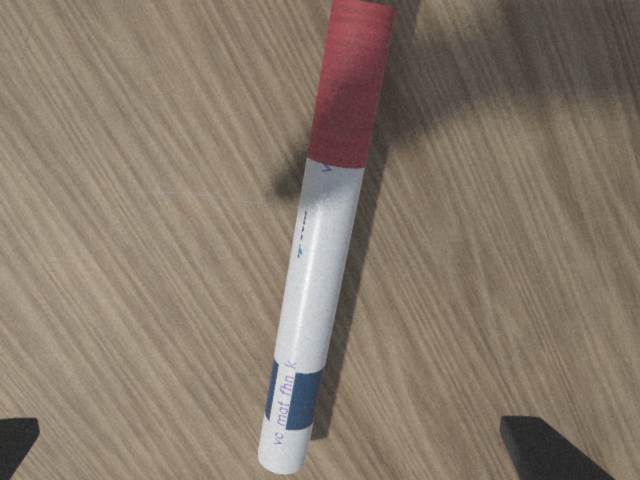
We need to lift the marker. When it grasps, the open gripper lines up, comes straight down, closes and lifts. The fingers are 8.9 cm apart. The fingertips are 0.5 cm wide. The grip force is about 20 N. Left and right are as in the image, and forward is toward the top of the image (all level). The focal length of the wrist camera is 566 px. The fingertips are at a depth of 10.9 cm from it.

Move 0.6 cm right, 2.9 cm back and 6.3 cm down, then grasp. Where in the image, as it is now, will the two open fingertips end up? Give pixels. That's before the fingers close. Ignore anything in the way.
(165, 375) and (447, 374)

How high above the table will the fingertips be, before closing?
0.6 cm

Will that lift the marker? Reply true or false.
true

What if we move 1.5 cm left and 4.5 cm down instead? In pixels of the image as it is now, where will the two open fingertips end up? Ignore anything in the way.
(60, 317) and (391, 316)

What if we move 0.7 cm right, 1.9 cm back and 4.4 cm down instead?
(148, 380) and (469, 379)
